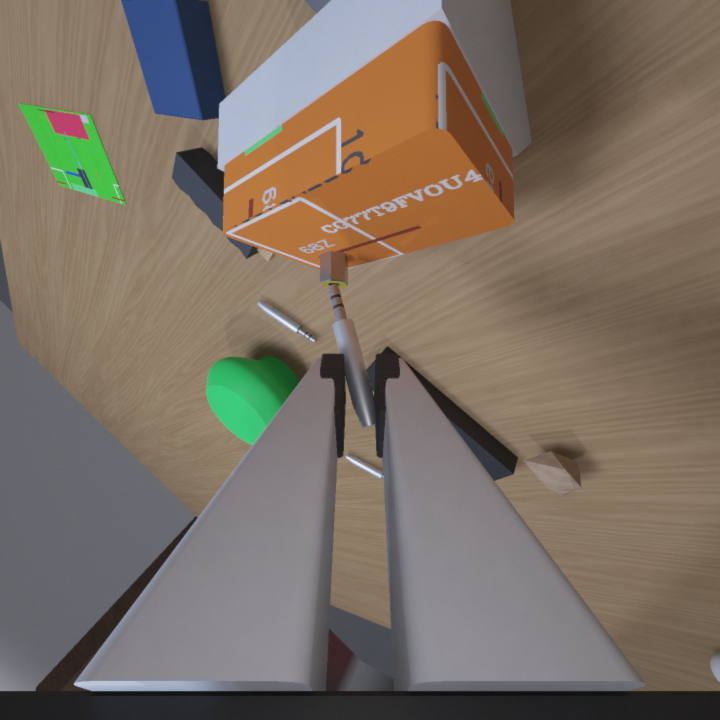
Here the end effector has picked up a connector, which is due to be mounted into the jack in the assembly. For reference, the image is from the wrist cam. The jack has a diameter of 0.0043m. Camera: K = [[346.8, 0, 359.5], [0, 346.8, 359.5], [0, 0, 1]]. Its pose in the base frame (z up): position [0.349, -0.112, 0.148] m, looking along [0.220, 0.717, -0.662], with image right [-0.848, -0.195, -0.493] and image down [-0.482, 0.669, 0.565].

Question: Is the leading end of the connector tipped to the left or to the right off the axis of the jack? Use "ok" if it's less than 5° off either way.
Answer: Left
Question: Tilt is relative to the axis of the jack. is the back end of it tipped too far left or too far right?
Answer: right
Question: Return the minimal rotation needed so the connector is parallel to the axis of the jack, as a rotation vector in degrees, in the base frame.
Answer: [-8, 8, -16]
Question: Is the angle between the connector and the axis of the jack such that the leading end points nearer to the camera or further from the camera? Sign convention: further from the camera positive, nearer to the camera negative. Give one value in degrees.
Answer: 14
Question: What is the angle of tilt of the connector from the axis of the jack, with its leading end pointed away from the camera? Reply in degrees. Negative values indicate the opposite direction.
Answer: 14
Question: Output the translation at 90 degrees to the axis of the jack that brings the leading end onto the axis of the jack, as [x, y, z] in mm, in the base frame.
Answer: [1.9, 6.7, -5.3]
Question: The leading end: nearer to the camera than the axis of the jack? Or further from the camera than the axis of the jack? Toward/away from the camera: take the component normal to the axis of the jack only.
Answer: Nearer
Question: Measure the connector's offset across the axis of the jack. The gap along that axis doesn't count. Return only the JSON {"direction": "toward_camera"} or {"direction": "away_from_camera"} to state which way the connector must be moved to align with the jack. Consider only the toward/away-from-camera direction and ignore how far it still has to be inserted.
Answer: {"direction": "away_from_camera"}
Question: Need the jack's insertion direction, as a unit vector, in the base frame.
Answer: [0.49, -0.62, -0.61]
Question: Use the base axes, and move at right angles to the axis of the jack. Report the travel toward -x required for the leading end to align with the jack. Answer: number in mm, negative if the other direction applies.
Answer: -2
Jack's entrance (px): (334, 284)
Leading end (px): (333, 285)
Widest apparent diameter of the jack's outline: 12 px
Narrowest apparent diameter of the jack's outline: 3 px
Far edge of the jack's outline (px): (334, 285)
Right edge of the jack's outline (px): (340, 284)
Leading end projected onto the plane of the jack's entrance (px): (333, 277)
